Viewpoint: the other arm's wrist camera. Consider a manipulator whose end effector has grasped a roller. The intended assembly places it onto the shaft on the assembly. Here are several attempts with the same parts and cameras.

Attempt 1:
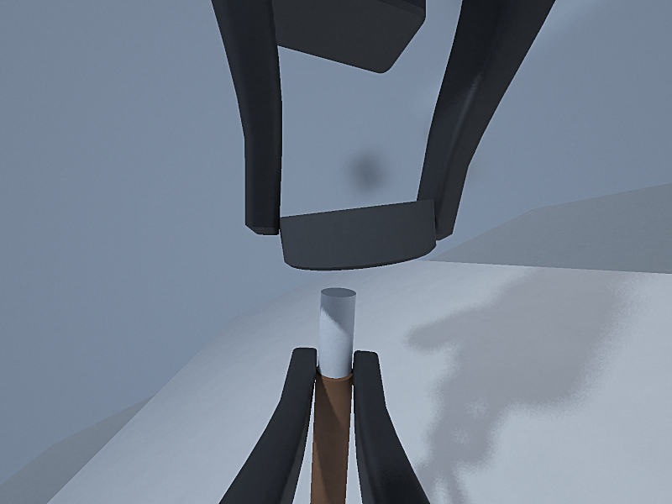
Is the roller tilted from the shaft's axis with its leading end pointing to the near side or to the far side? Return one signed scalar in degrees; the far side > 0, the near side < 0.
3
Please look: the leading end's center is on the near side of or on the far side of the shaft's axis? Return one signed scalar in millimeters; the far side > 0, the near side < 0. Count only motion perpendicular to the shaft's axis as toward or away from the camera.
-10
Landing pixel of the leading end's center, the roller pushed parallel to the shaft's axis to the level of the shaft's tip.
[355, 303]

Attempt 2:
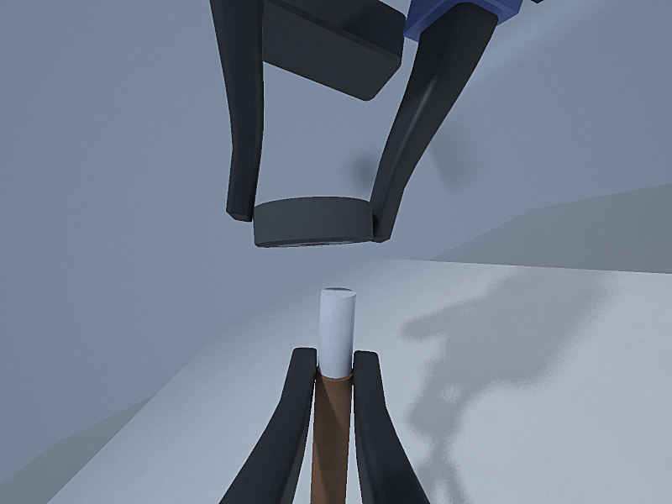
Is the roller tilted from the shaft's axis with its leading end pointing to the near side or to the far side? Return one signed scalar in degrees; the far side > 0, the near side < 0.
-7
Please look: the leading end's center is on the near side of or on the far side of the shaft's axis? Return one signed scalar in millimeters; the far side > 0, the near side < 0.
7
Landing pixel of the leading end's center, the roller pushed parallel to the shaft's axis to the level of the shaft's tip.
[313, 285]

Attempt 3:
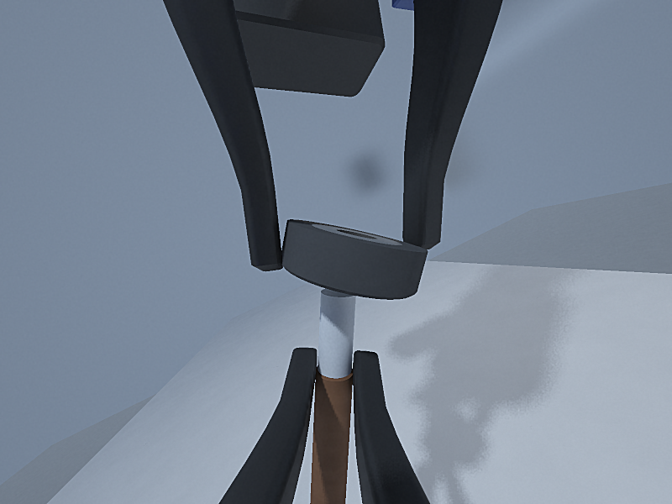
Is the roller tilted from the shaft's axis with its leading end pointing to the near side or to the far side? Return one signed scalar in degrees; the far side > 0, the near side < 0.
2
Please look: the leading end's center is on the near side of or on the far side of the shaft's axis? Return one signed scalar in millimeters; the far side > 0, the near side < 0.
-6
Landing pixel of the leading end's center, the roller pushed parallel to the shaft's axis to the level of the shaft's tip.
[346, 298]

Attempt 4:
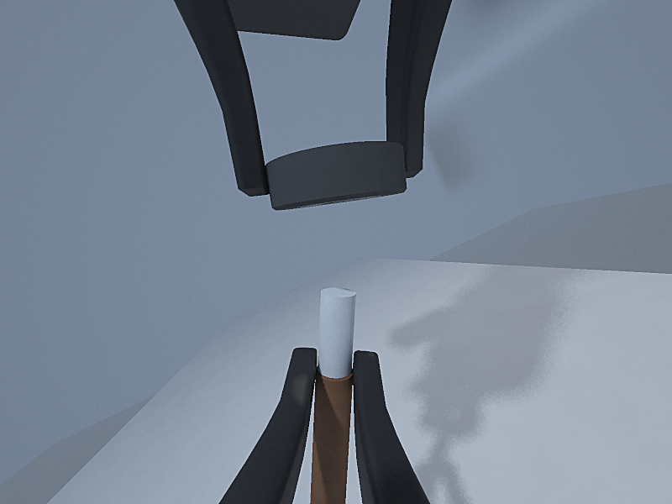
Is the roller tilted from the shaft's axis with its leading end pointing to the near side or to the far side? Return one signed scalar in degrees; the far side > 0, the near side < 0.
3
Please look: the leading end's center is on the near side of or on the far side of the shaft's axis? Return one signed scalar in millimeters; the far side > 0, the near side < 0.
-2
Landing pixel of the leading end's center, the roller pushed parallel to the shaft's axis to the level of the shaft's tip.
[334, 293]

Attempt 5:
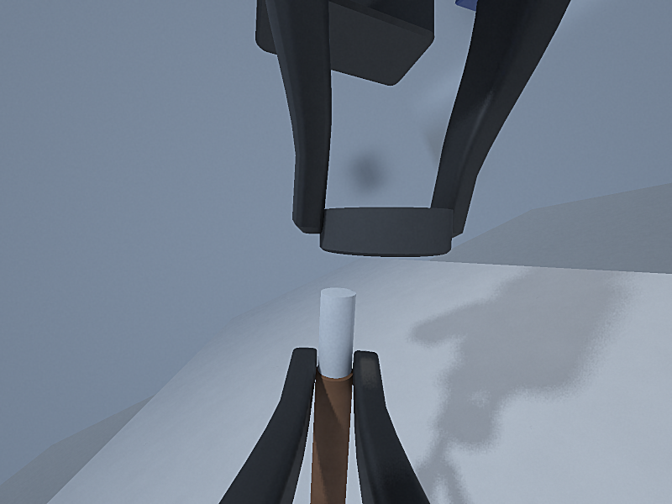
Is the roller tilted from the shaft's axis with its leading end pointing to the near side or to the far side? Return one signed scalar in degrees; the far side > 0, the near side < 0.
0
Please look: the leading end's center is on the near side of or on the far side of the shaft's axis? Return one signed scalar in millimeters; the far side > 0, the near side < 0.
2
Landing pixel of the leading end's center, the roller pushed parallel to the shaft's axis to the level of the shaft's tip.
[379, 293]

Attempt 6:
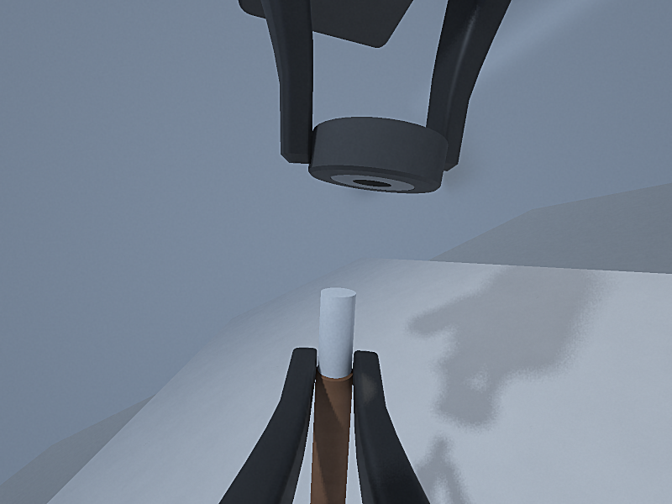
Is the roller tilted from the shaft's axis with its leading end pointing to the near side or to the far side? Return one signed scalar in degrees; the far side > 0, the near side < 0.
0
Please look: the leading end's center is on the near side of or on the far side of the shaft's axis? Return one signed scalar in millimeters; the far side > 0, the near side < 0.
1
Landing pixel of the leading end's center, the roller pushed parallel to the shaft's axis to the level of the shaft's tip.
[365, 292]

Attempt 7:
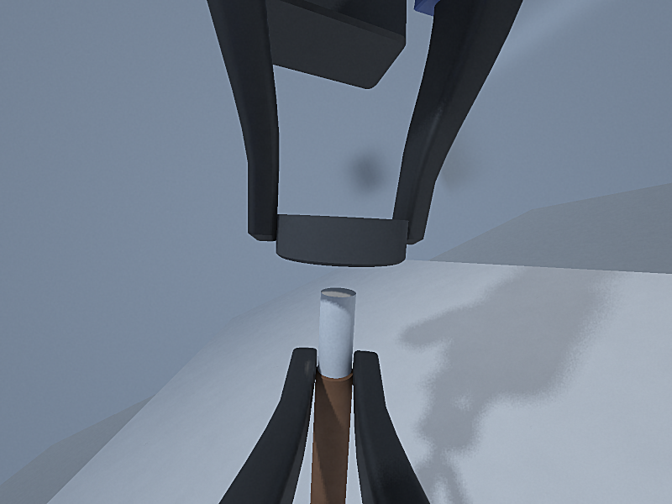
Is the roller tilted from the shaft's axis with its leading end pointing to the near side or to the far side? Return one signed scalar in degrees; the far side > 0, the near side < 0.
0
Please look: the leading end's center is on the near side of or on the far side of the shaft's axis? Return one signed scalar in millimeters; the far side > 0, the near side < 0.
0
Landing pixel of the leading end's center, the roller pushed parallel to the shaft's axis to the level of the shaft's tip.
[338, 292]

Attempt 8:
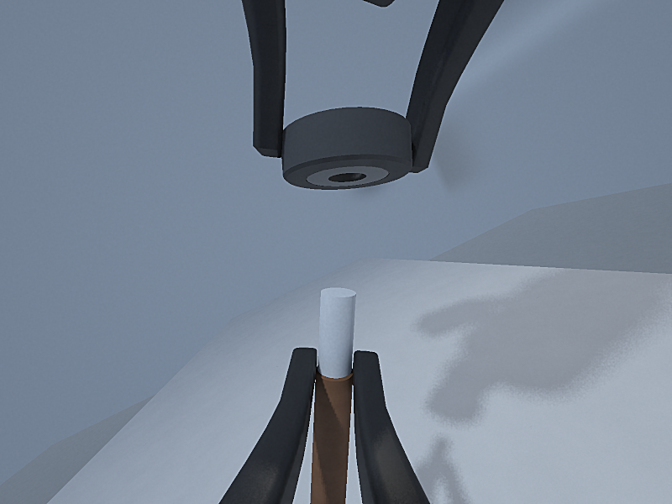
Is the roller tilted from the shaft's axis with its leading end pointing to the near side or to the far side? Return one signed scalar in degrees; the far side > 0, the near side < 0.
-4
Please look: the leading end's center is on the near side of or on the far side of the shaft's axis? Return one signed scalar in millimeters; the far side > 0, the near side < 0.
3
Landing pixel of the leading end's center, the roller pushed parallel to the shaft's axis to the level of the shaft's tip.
[341, 289]
